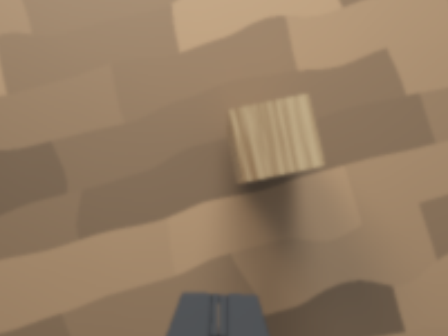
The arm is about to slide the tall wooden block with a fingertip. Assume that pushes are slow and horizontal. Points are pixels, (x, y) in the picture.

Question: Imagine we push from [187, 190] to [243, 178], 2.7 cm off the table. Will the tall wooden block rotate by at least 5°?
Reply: Yes.
